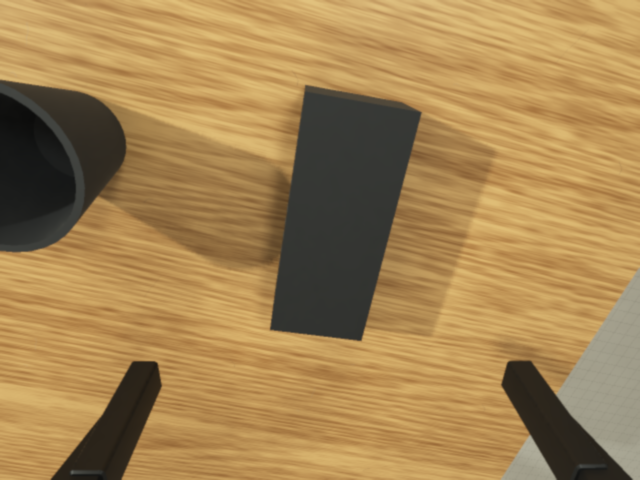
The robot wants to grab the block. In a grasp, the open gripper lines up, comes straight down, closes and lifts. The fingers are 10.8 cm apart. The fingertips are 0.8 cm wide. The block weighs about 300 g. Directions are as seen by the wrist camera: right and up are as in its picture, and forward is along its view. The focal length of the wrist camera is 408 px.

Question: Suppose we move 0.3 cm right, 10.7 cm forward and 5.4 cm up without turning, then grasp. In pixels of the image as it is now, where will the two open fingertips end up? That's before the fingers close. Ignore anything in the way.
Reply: (238, 217) and (426, 219)

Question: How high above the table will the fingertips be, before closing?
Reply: 2.3 cm

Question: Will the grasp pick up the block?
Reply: Yes
